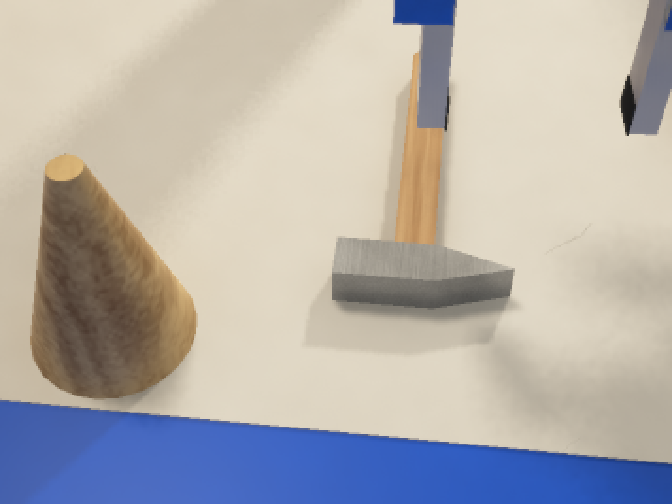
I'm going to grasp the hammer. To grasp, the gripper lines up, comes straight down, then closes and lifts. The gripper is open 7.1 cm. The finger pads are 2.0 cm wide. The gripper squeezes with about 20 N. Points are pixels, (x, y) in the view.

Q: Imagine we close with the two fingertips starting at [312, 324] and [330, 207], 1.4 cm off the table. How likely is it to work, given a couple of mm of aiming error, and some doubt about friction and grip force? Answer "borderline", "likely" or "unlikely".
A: borderline
